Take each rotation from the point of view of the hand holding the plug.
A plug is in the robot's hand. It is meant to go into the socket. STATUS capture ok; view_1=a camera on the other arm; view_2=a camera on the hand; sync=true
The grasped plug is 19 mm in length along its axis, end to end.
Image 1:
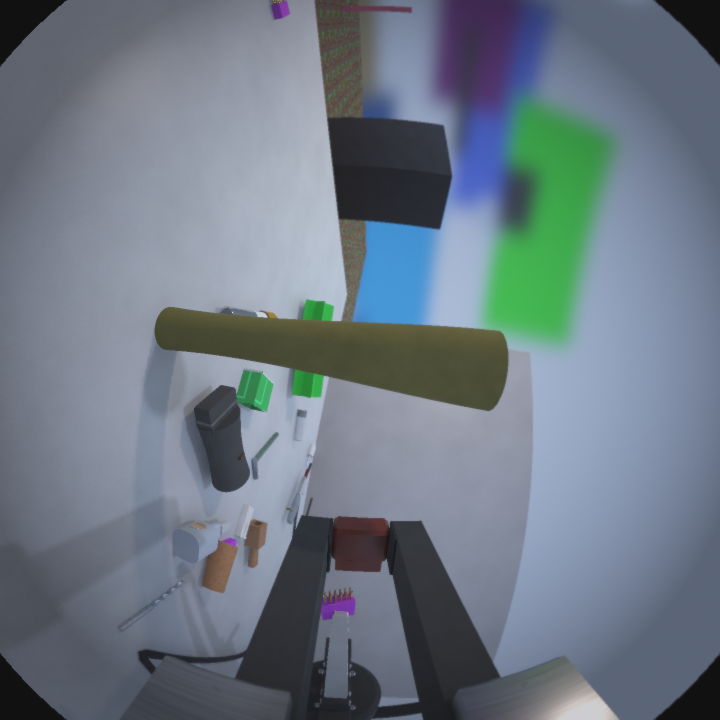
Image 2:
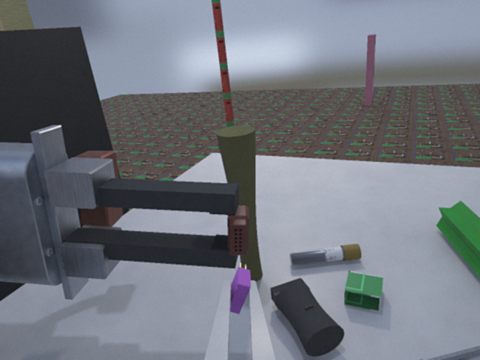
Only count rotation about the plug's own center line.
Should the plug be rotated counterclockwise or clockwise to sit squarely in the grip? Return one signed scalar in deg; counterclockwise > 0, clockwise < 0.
19
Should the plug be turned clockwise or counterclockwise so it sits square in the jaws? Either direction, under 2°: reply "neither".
Counterclockwise
